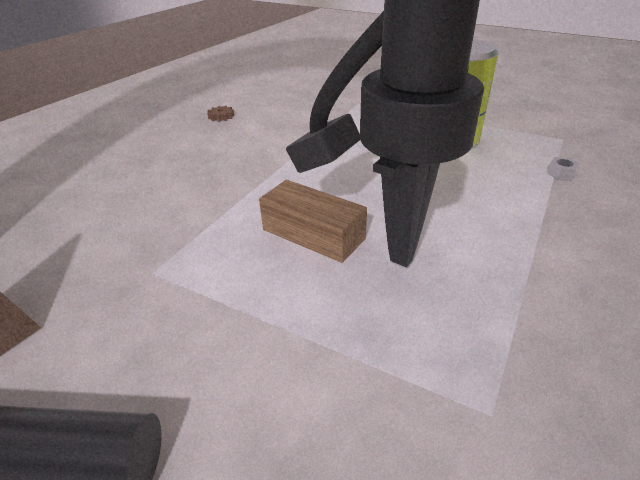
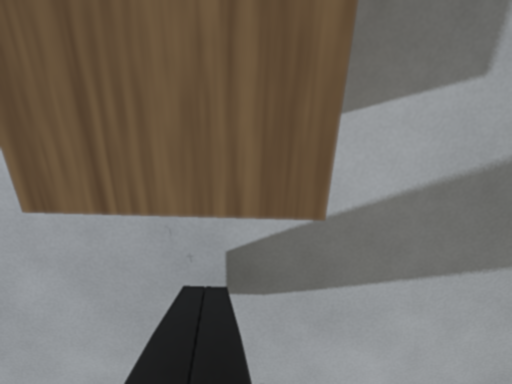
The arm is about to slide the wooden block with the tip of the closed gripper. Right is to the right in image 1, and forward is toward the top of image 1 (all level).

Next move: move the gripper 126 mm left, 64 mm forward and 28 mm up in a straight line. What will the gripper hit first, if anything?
The wooden block
